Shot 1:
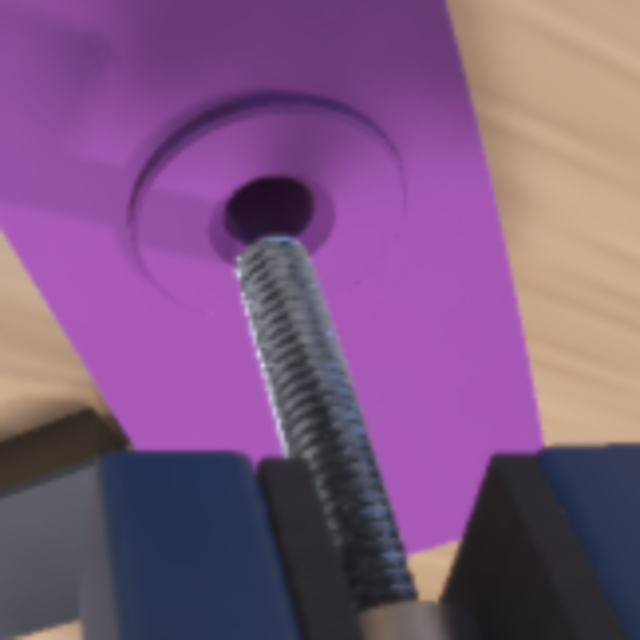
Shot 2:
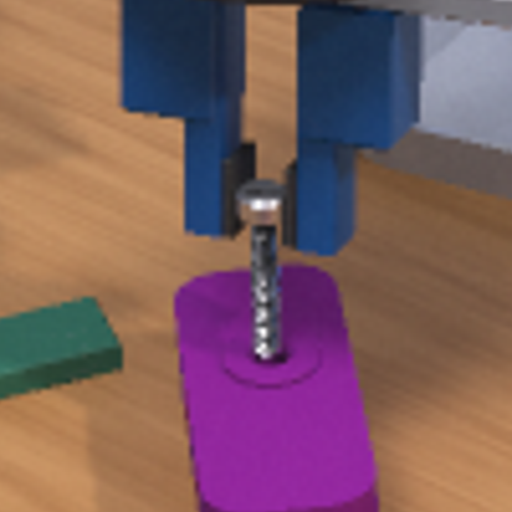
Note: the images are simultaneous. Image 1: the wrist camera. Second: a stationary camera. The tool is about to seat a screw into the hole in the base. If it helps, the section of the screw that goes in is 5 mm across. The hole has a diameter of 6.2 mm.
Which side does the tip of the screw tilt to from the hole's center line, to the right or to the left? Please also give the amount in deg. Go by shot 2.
2° left

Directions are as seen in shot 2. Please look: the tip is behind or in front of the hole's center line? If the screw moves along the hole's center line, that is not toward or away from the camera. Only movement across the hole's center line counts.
In front

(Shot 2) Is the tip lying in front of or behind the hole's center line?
In front
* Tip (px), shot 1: (271, 262)
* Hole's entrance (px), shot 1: (272, 223)
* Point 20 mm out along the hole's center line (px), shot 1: (333, 467)
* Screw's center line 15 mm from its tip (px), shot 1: (324, 436)
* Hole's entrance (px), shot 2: (271, 352)
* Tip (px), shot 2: (267, 349)
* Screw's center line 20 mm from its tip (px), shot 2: (264, 256)
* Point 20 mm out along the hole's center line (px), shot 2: (264, 263)
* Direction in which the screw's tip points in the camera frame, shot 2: [0.00, 0.84, 0.55]
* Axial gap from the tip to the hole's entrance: 2 mm
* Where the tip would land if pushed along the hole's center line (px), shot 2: (267, 357)
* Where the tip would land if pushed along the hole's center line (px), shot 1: (266, 242)
